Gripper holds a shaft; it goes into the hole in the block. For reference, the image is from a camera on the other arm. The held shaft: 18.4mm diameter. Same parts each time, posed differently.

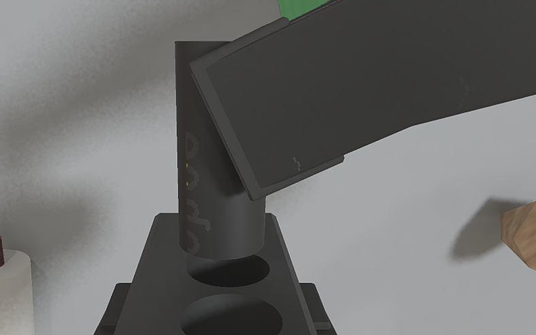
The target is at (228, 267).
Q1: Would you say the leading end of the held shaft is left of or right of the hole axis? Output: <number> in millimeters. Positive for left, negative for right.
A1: 1

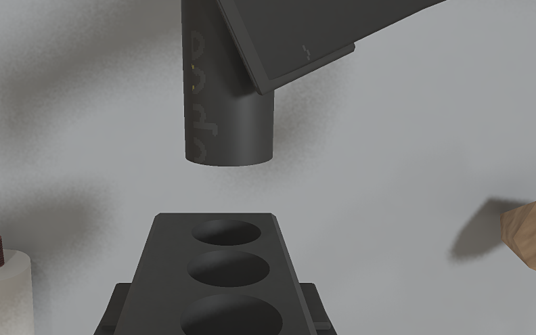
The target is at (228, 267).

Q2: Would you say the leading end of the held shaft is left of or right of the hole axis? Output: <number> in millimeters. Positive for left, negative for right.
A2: 0

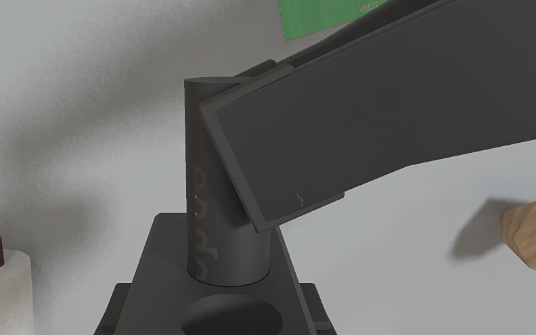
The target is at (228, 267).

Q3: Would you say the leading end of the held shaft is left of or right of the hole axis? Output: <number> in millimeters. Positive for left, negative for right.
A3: 0

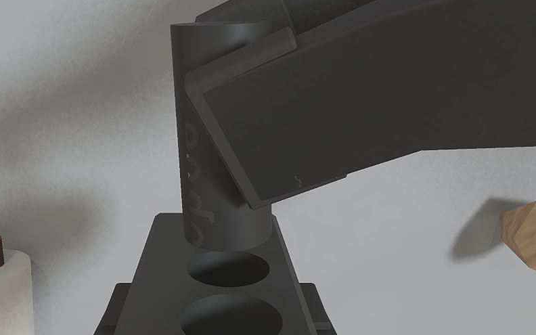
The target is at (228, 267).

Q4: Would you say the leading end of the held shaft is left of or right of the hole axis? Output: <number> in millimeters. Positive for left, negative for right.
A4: 0

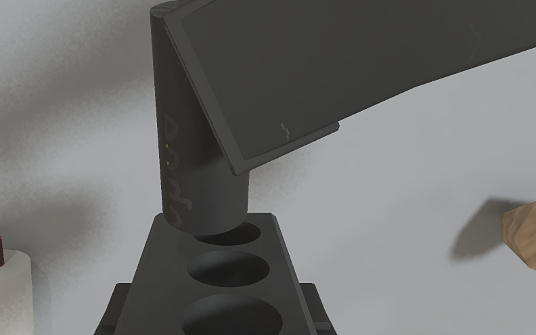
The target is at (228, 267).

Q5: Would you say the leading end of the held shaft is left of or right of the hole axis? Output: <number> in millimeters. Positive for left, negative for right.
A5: 5

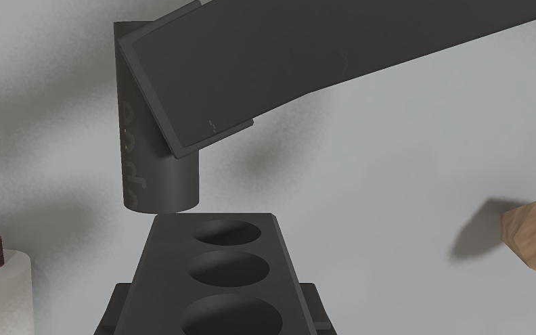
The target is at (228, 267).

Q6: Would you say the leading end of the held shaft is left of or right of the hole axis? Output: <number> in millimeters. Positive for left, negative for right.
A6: 15

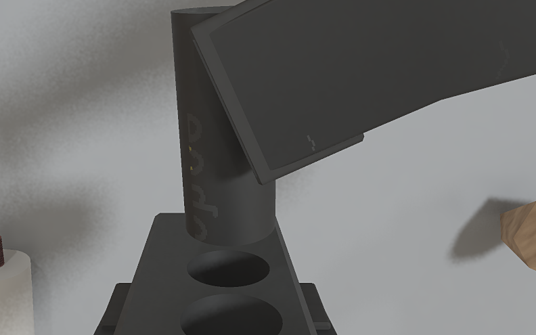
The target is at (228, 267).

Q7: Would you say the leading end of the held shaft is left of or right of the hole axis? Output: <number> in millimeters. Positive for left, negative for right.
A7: 0

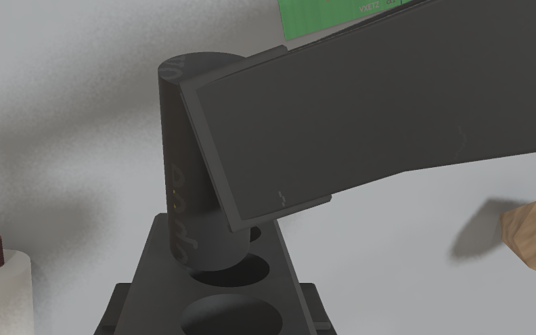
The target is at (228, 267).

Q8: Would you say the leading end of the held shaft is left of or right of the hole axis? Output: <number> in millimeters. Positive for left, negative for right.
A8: 4
